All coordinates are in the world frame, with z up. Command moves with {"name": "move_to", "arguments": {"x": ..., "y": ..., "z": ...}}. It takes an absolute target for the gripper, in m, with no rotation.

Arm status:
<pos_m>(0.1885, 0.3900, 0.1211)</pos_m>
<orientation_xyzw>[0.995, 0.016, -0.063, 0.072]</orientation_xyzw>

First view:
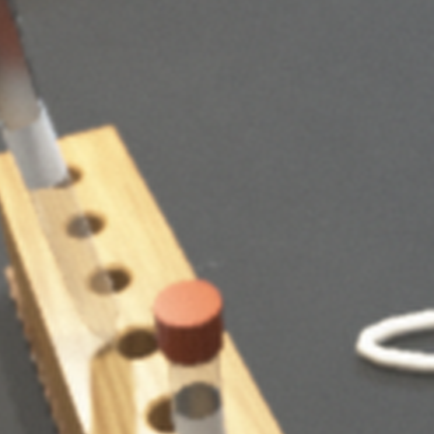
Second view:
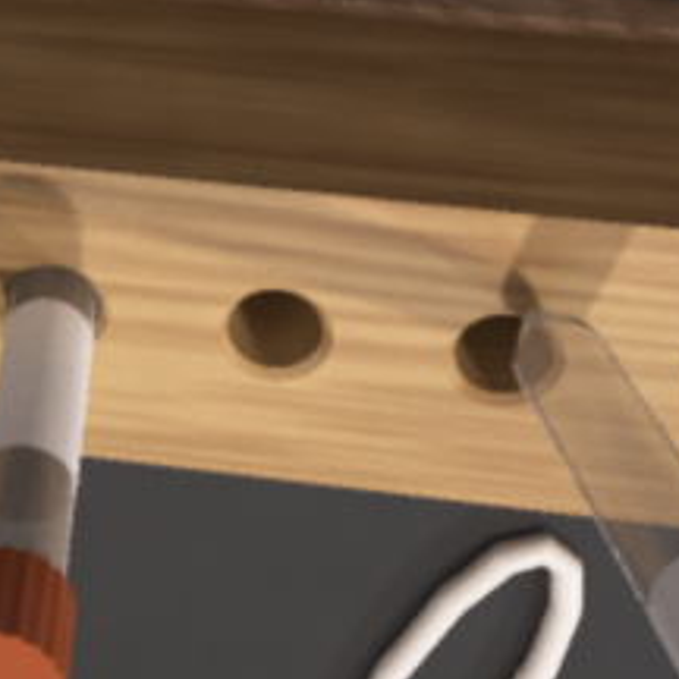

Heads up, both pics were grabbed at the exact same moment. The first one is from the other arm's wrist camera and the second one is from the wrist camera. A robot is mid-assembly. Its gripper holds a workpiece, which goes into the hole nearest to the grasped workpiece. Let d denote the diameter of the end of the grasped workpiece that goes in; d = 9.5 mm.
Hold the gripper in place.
{"name": "move_to", "arguments": {"x": 0.1885, "y": 0.3900, "z": 0.1211}}
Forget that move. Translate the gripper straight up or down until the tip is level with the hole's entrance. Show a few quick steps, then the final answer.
Now at (0.1885, 0.3900, 0.1211)
Move by (0.0000, 0.0000, -0.0003)
x: 0.1885 + 0.0000 = 0.1885
y: 0.3900 + 0.0000 = 0.3900
z: 0.1211 - 0.0003 = 0.1208
So: {"name": "move_to", "arguments": {"x": 0.1885, "y": 0.3900, "z": 0.1208}}
